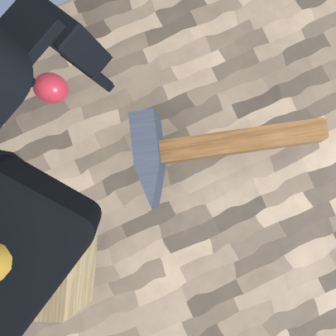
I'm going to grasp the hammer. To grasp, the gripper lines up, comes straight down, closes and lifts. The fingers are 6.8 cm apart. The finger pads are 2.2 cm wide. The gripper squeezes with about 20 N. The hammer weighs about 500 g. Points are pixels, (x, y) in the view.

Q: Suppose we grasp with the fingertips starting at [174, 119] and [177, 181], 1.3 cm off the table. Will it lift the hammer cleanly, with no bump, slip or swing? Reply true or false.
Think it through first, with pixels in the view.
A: Way in: clear.
The fingers overlap it by 0.7 cm from their tips.
Width at the pads: 2.5 cm
Once gripped, the pads press on it head-on.
Weight: about 500 g
Center of mass: [158, 149], 1.9 cm horizontally from the middle of where it's gripped
The pads can hold that.
Answer: true
